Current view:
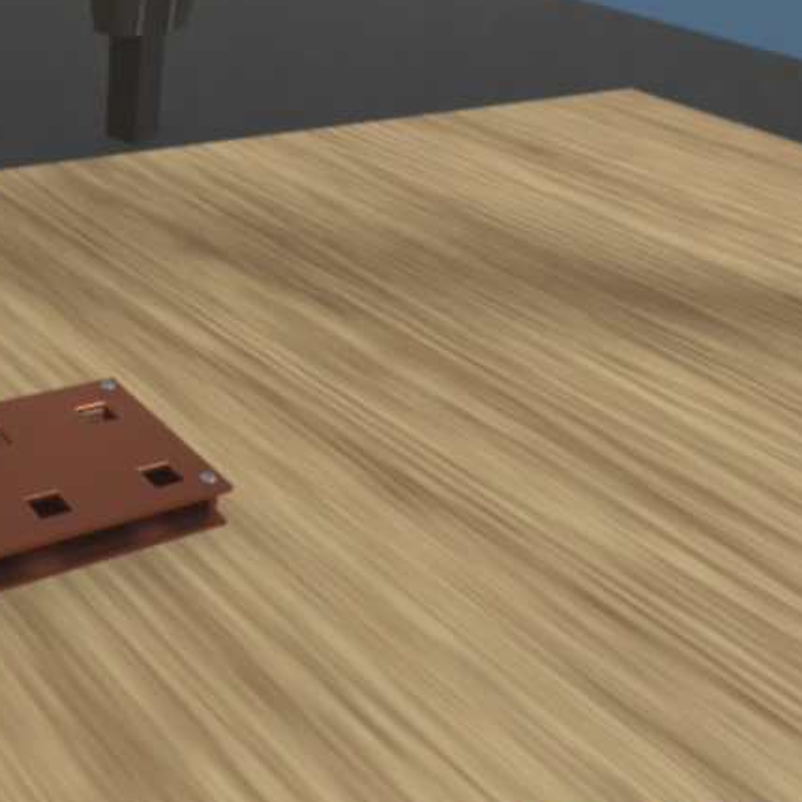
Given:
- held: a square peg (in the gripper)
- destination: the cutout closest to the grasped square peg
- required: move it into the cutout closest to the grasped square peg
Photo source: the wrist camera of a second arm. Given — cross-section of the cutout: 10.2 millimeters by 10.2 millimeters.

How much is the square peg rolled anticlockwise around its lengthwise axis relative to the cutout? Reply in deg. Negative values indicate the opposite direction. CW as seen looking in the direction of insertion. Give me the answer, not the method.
+21
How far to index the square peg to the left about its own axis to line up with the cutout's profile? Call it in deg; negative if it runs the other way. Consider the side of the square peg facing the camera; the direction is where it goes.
+21
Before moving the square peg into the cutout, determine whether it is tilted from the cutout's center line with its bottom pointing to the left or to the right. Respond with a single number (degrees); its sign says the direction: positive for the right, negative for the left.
+3
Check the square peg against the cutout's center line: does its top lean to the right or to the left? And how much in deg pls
left, 3°
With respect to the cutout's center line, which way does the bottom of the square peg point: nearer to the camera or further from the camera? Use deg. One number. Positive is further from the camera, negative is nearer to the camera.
+2
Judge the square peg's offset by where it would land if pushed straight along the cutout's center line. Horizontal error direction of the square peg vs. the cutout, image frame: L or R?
R
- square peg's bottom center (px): (131, 135)
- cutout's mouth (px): (98, 413)
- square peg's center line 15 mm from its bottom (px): (135, 77)
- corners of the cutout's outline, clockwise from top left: (76, 408), (104, 402), (120, 417), (92, 424)
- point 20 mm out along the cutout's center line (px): (103, 357)
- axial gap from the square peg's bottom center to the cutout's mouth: 8.7 cm
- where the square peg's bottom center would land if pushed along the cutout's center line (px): (103, 415)
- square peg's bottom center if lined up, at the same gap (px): (125, 133)
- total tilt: 3°
